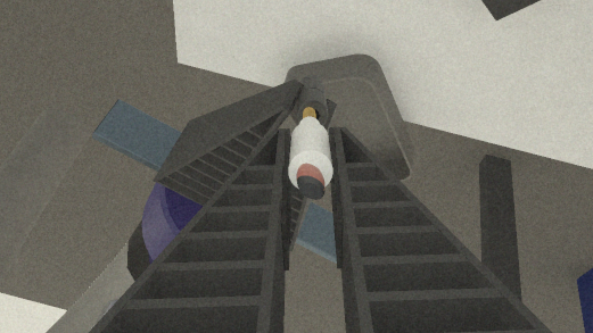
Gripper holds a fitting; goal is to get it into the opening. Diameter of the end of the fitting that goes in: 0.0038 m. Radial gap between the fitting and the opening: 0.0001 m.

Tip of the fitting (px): x=309, y=113
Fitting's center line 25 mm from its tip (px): x=309, y=139
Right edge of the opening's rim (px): x=319, y=115
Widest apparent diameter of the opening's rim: 13 px
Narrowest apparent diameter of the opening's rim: 13 px
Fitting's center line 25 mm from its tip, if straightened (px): x=310, y=142
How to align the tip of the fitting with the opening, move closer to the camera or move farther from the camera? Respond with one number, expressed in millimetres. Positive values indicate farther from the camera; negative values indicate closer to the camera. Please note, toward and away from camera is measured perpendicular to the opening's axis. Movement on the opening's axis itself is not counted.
1.1
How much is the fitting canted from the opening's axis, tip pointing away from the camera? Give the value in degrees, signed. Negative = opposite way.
1.9
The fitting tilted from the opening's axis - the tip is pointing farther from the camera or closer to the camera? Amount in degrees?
1.9 deg farther
